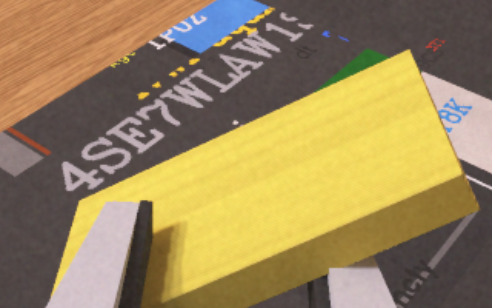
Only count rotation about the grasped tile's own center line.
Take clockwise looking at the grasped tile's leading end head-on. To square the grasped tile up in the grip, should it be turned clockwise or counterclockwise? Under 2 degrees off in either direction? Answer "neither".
counterclockwise
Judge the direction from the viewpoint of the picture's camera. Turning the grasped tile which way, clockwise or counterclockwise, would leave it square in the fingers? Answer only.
clockwise
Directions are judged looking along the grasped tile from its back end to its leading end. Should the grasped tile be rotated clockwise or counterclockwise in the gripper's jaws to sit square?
clockwise
